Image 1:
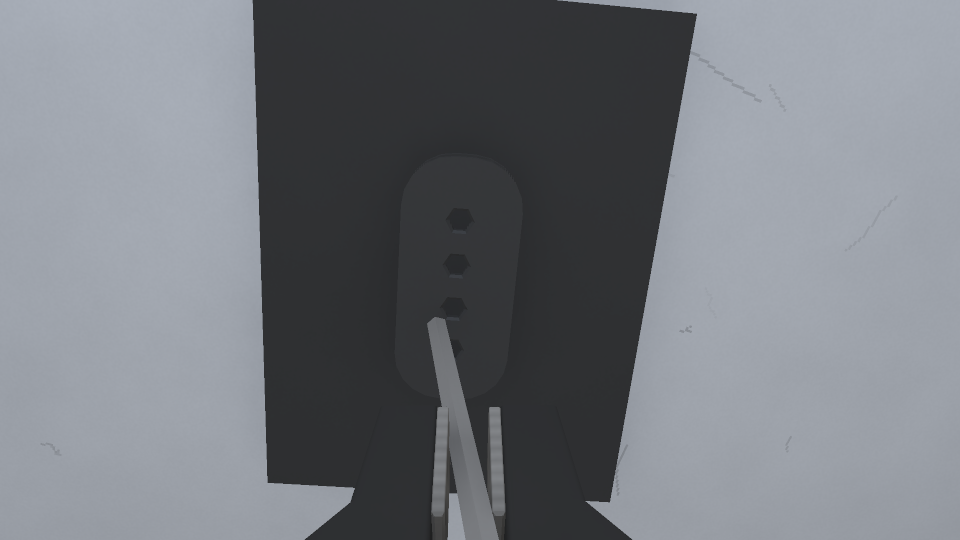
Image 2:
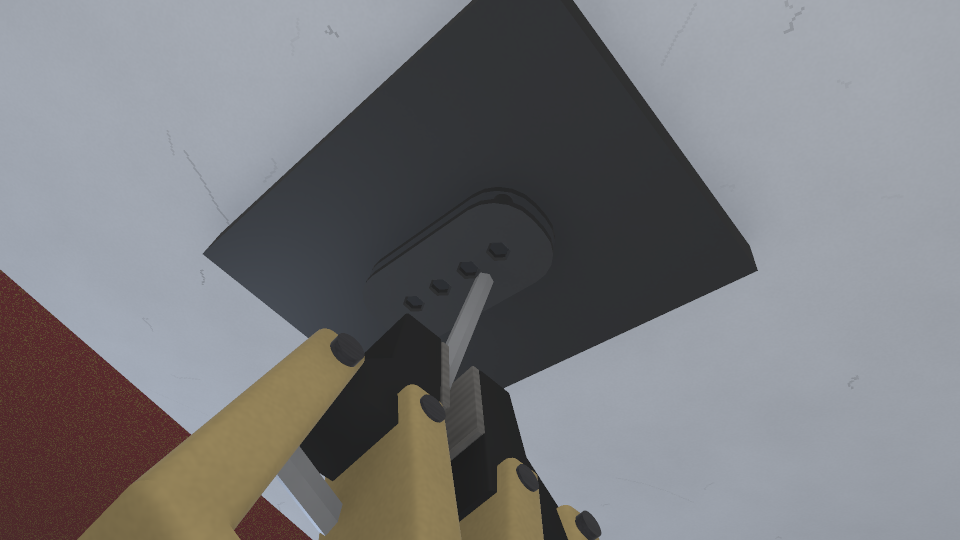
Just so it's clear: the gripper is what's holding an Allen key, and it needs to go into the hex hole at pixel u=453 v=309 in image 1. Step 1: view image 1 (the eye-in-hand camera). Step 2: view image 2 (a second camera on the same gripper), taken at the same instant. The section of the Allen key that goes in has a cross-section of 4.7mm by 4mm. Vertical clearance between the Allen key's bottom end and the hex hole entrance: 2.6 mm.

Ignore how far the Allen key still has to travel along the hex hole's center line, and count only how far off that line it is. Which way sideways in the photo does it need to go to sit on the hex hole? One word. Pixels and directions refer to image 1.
right

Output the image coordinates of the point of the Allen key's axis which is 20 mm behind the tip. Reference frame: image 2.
(465, 324)

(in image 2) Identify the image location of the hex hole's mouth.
(468, 270)

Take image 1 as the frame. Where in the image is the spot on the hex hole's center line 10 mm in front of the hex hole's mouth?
(452, 326)

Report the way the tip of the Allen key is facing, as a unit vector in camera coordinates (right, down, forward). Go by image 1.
[-0.16, -0.36, 0.92]

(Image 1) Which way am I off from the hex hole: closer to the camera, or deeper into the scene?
Deeper into the scene.

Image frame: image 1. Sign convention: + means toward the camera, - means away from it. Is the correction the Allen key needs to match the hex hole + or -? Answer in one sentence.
The correction is +.

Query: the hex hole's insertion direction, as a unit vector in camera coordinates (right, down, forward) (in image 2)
[0.16, -0.62, 0.77]

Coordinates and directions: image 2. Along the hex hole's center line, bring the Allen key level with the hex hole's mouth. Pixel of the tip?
(486, 273)

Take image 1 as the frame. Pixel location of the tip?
(437, 325)

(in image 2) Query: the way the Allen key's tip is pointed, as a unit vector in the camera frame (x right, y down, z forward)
[0.21, -0.49, 0.84]

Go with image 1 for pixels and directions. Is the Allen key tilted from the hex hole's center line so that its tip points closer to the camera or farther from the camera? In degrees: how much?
2° closer

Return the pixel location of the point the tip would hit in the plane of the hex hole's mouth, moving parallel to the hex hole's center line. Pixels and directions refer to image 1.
(437, 321)

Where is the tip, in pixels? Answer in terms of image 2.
(484, 279)

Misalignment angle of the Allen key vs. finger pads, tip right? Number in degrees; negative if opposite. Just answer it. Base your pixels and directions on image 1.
-8

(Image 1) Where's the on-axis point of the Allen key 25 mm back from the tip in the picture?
(449, 384)

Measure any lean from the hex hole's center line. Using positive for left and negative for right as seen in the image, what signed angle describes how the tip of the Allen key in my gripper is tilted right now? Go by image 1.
9°

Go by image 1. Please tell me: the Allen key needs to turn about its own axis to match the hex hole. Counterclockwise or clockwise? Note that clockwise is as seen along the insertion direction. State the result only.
counterclockwise

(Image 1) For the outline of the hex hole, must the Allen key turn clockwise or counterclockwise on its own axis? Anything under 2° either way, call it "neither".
counterclockwise

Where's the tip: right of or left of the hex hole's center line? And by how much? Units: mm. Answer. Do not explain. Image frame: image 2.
5 mm right

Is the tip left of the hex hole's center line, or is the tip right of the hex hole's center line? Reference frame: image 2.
right
